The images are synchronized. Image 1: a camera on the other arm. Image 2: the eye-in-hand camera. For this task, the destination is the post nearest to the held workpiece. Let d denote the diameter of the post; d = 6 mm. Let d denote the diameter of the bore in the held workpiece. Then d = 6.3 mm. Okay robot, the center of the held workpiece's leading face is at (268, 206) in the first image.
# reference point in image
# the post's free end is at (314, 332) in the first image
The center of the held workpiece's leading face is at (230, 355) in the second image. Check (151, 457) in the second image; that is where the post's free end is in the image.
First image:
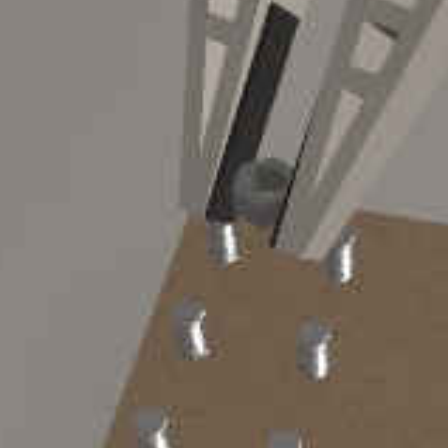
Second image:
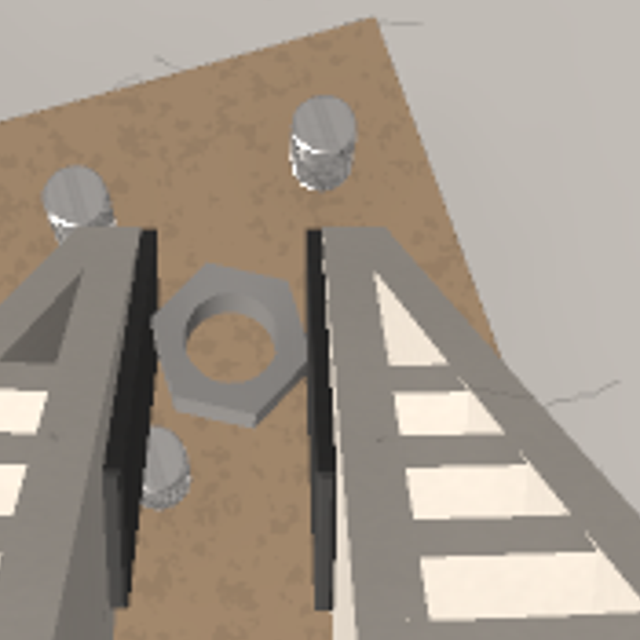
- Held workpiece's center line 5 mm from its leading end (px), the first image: (266, 181)
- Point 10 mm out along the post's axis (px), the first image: (314, 293)
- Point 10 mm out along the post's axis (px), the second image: (143, 435)
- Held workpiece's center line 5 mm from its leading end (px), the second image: (231, 338)
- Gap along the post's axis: 28 mm
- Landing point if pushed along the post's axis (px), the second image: (237, 433)
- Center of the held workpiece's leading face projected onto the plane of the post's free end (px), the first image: (273, 325)
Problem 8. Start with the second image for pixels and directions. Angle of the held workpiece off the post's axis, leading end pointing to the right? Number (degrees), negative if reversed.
-2.0
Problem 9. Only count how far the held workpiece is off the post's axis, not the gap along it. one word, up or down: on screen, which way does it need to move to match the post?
down
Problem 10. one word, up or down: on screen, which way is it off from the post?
up
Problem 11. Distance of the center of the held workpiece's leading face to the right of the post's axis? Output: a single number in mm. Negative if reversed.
7
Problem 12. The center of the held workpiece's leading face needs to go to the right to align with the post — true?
No
